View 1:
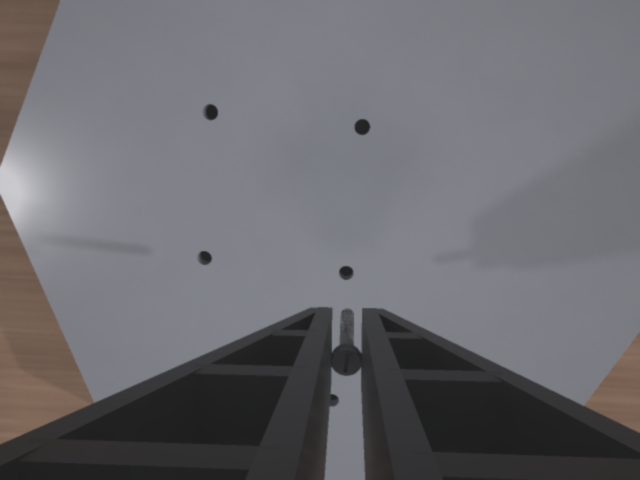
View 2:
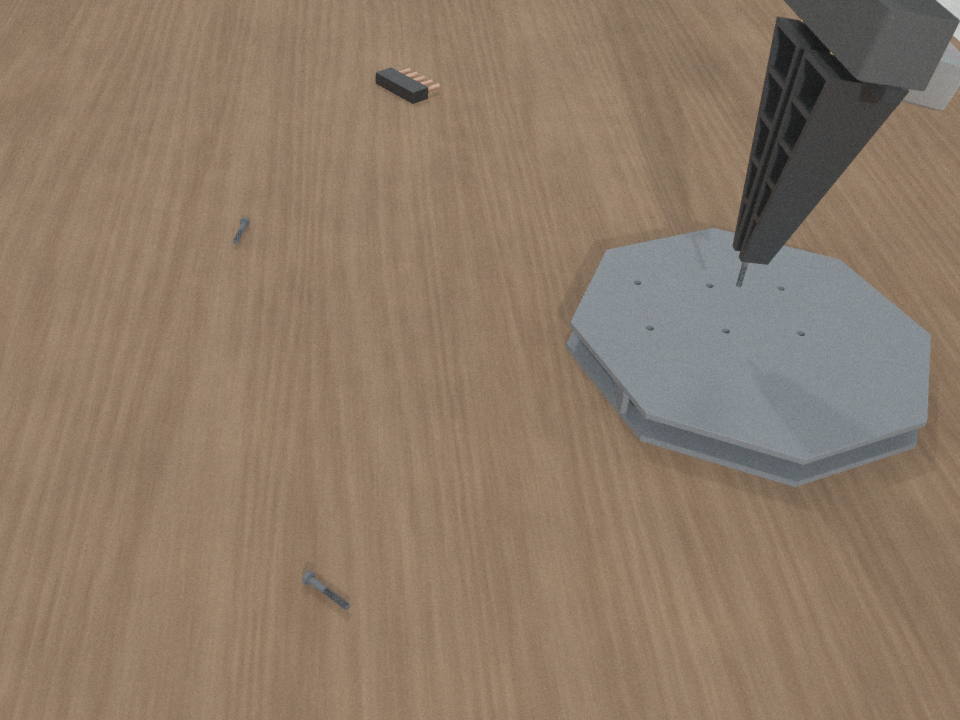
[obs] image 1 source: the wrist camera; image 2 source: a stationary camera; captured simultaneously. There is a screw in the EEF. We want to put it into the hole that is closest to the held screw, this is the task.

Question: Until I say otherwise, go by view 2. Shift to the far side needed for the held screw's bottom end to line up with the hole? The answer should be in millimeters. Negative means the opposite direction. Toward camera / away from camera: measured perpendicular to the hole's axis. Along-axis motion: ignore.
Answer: +1
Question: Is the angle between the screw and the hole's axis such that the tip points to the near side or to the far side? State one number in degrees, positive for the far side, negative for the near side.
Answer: 0
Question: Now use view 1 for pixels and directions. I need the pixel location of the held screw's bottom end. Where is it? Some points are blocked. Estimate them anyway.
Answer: (347, 314)
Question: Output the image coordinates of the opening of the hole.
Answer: (346, 272)
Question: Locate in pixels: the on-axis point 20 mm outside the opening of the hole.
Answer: (345, 298)
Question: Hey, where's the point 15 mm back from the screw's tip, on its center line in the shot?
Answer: (346, 343)
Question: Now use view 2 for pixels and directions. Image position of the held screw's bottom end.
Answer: (738, 285)
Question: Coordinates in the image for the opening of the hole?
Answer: (725, 330)
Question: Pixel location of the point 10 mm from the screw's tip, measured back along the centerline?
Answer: (743, 269)
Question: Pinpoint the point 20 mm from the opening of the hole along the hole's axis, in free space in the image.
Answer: (734, 300)
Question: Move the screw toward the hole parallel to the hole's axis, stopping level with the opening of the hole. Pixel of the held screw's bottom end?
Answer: (725, 331)
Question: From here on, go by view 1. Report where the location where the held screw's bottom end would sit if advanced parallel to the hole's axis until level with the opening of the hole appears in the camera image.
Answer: (347, 274)
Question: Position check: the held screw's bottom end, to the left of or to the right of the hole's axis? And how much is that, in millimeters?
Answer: 0 mm
